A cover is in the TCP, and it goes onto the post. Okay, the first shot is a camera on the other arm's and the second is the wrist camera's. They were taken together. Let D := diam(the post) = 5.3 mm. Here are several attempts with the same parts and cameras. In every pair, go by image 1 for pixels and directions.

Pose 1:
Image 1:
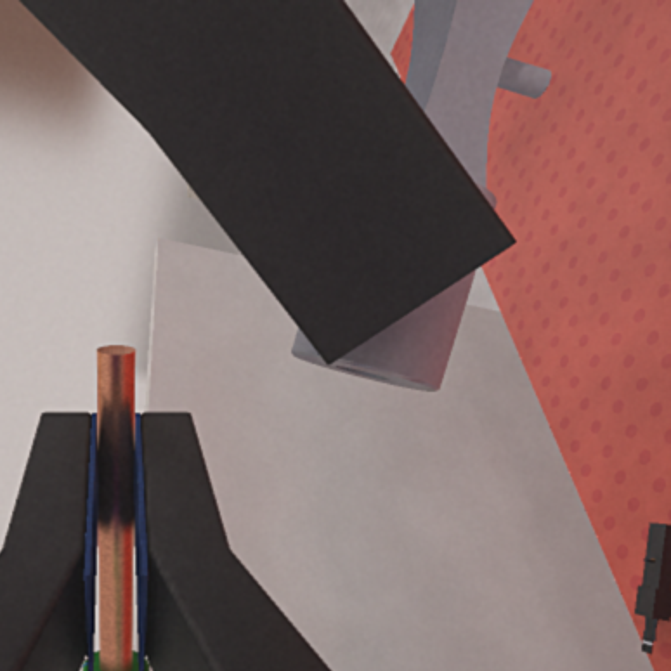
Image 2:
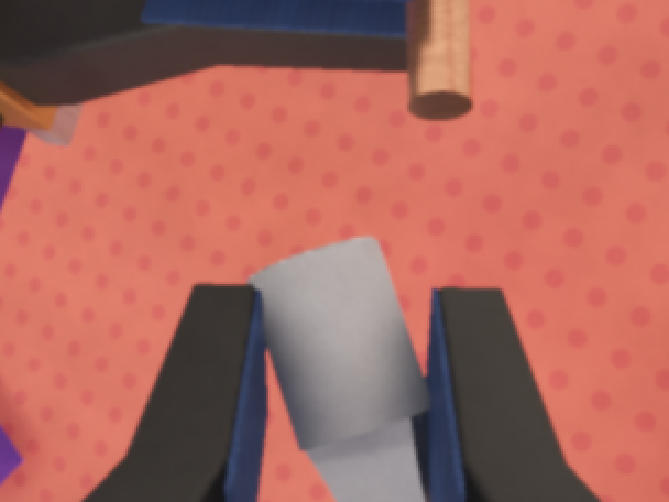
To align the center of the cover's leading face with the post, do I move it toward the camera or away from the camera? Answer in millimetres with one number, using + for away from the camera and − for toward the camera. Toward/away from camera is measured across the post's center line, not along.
17.2
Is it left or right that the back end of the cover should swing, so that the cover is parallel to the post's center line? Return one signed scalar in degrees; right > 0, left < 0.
-13
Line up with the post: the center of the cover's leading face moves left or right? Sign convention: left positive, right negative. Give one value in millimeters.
29.3
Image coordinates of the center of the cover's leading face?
(362, 373)
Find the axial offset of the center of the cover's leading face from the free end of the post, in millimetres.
2.9 mm

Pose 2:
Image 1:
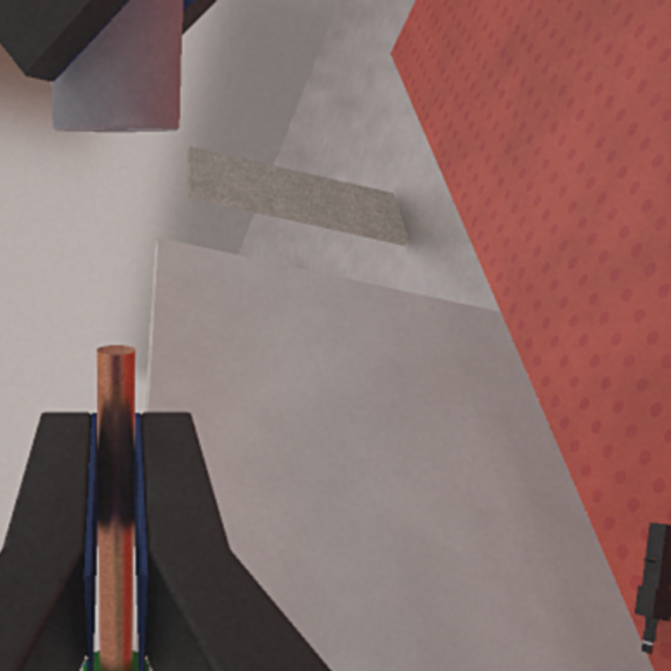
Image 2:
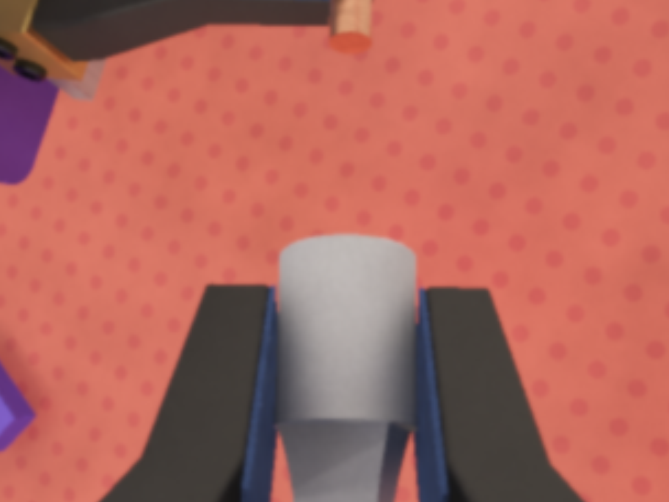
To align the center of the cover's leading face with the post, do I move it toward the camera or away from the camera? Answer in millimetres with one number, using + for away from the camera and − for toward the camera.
0.0
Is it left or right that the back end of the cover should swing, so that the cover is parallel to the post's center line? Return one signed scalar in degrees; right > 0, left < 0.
0
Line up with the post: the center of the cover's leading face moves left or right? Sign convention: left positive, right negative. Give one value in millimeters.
0.0
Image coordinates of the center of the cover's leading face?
(116, 130)
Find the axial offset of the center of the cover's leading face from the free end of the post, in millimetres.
27.8 mm

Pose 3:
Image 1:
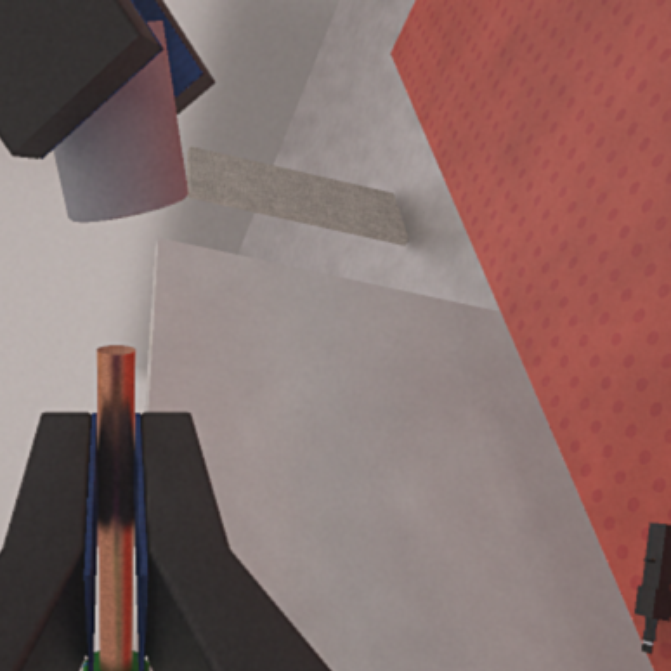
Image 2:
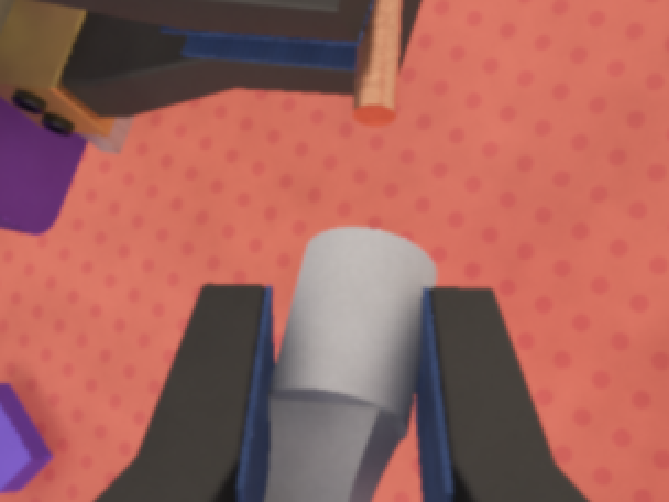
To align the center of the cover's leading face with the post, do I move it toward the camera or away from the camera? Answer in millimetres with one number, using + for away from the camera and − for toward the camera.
-0.1
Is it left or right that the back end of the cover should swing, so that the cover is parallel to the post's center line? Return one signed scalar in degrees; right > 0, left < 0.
11
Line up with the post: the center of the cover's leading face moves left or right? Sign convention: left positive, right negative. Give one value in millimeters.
1.5
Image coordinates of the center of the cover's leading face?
(128, 207)
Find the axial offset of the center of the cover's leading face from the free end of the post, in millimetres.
18.7 mm

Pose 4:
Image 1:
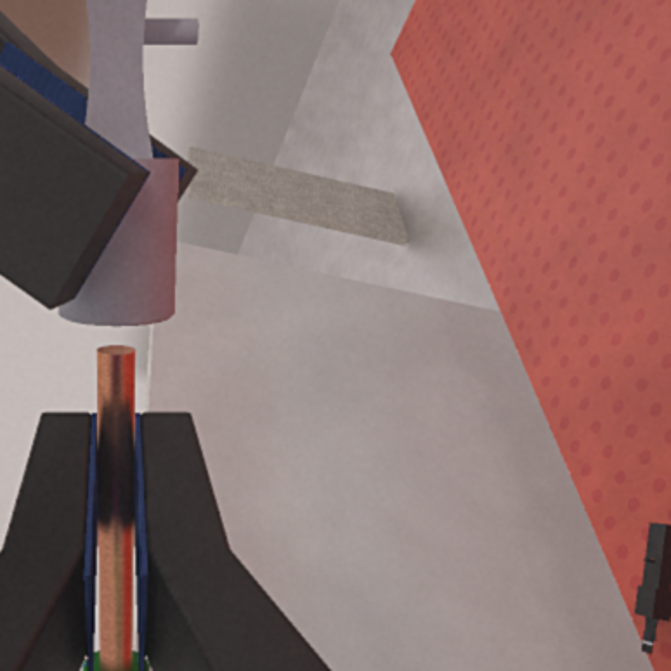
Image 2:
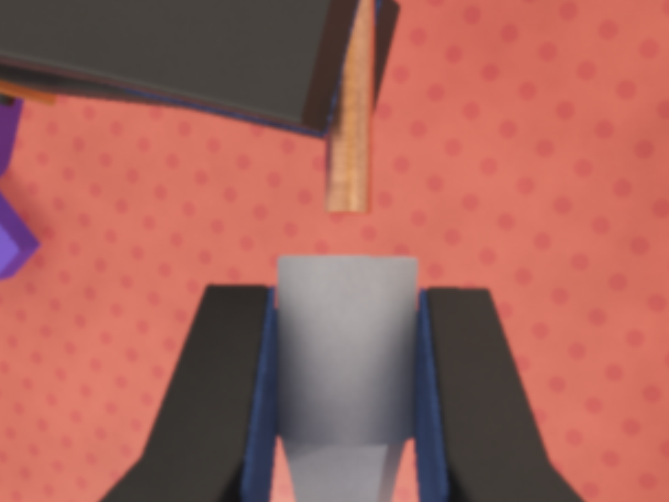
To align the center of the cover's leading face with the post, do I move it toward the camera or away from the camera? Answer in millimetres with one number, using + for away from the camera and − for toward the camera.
-0.1
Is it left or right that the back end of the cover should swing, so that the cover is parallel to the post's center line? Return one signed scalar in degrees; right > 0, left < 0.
0
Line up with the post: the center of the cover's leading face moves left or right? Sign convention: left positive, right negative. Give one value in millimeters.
0.0
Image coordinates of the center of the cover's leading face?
(116, 314)
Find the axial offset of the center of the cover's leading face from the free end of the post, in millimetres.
4.9 mm

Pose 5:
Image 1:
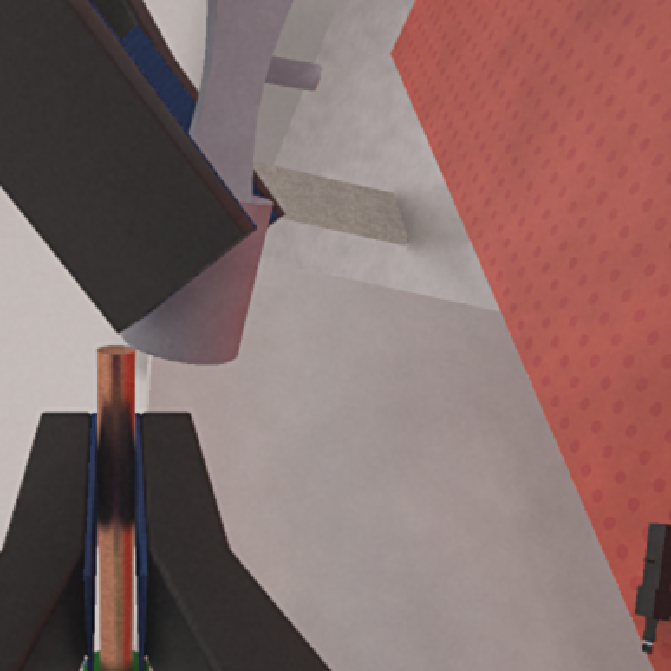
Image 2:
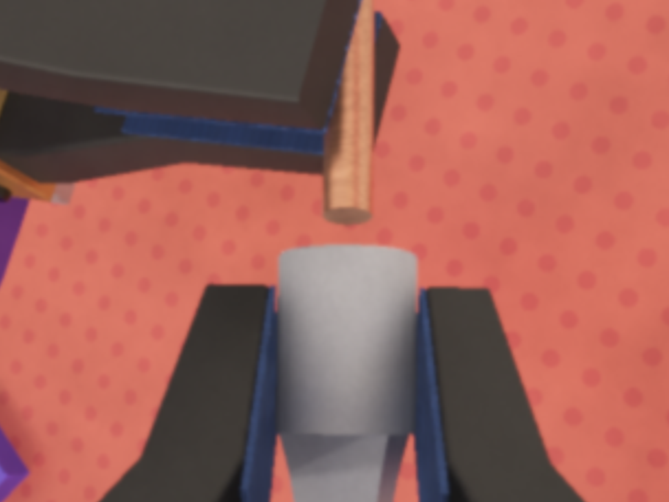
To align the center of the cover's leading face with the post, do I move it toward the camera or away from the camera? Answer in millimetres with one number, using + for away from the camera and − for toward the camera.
2.5
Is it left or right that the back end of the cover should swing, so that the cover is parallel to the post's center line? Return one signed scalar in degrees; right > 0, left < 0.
-9
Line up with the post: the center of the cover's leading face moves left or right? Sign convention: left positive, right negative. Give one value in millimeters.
8.3
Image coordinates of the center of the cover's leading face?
(178, 344)
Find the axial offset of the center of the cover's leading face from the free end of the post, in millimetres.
1.4 mm

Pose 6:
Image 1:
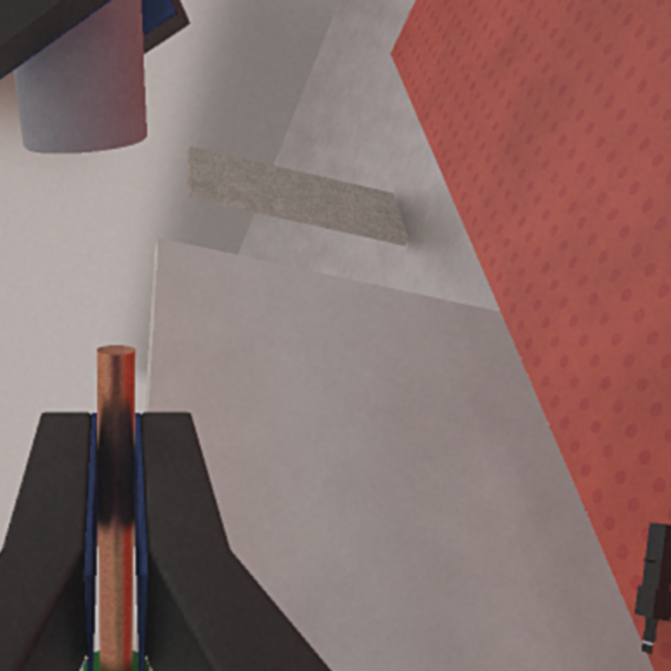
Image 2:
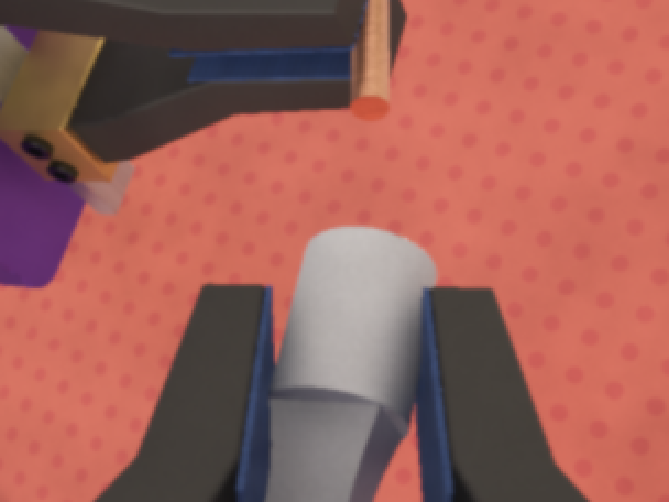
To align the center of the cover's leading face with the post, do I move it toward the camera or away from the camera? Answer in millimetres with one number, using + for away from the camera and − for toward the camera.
-1.4
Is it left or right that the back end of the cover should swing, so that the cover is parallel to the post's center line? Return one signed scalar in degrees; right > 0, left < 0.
4
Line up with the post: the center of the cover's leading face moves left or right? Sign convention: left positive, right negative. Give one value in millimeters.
-3.8
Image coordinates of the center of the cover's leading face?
(85, 142)
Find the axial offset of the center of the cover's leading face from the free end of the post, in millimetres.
26.5 mm
